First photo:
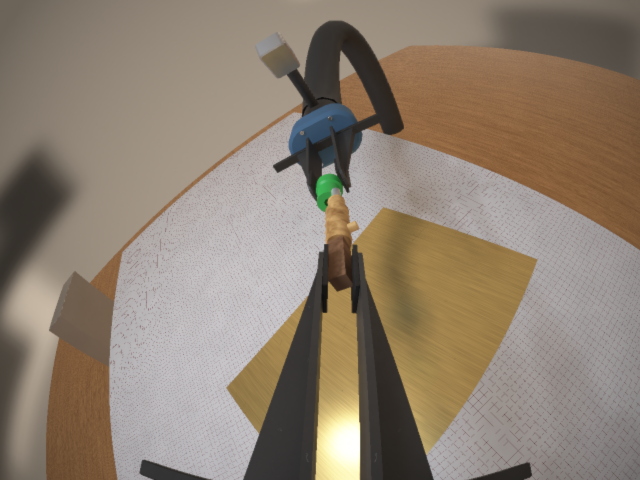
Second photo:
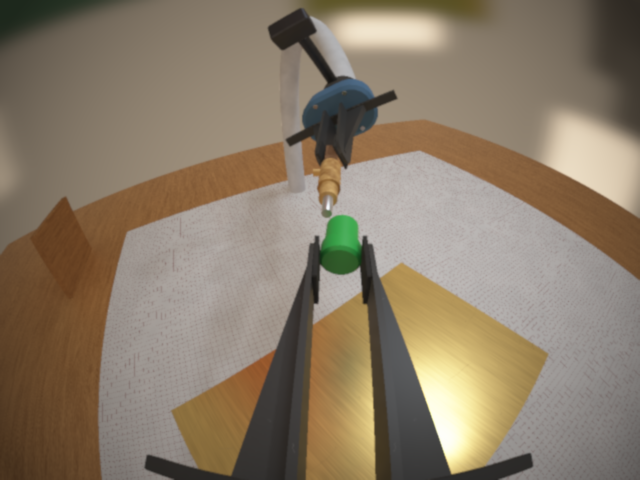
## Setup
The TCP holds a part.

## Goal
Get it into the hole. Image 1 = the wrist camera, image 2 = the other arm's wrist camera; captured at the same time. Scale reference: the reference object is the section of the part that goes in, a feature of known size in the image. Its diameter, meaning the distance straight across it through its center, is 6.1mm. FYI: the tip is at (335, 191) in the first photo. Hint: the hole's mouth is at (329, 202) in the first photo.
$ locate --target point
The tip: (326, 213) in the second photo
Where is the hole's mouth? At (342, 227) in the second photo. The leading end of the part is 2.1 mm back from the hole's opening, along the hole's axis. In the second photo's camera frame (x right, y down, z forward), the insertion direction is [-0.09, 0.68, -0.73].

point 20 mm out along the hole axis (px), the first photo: (328, 219)
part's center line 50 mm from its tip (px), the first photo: (338, 238)
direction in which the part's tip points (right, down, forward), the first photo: [-0.01, -0.64, 0.77]
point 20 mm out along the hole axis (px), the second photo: (344, 206)
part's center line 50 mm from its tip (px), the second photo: (330, 169)
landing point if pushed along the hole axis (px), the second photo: (326, 216)
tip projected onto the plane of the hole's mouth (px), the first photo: (335, 189)
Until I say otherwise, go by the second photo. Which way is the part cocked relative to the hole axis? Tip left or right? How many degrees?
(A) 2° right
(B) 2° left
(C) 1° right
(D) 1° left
A
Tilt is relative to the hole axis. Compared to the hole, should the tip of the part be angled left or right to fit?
Left.
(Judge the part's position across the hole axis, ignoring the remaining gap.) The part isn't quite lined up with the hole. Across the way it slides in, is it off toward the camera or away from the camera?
toward
